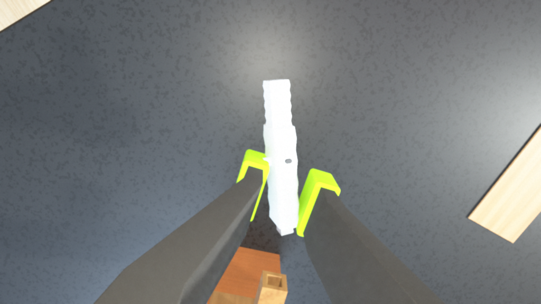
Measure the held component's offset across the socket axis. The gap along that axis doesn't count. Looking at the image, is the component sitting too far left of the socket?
Yes
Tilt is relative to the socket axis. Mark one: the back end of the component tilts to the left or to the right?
left
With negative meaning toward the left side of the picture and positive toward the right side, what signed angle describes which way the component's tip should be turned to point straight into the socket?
-17°
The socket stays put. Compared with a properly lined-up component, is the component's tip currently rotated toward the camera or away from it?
The tip is rotated 4° away from the camera.
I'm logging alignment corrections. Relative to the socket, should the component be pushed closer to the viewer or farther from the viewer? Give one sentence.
It should be pushed closer to the viewer.
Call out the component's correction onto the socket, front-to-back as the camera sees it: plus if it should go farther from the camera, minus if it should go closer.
-2 mm
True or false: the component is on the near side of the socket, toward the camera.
False
